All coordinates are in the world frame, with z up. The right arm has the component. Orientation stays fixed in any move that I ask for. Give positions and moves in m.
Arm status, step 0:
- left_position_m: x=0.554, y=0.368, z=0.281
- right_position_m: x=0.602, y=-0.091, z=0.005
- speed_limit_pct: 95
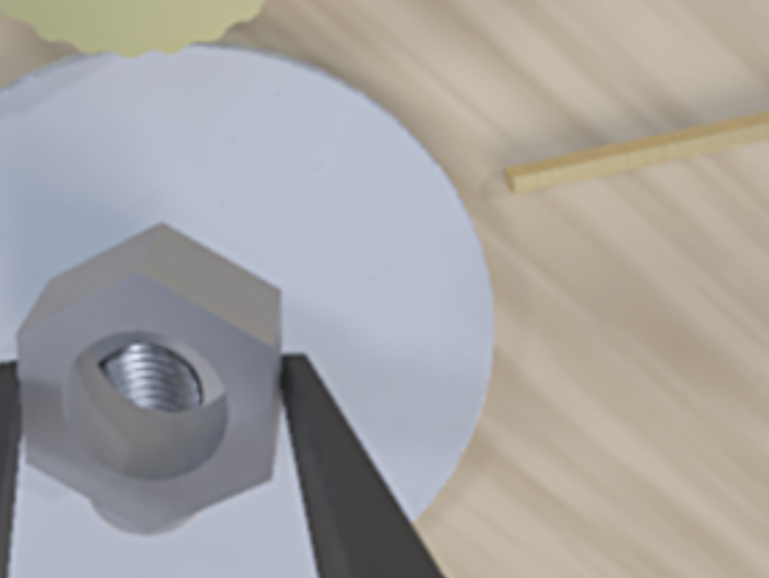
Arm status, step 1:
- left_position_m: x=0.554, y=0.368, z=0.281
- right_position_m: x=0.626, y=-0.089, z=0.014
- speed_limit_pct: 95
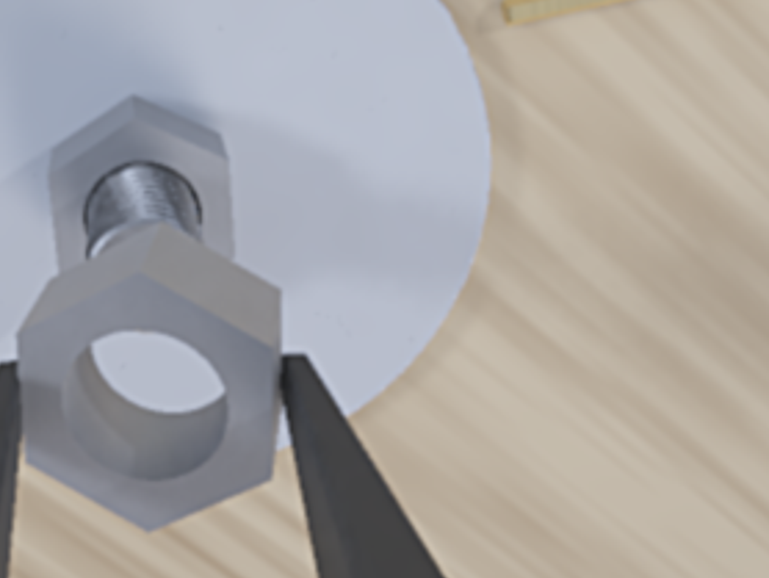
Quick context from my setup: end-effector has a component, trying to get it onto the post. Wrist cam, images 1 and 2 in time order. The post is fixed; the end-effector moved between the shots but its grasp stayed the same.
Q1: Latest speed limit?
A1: 95%
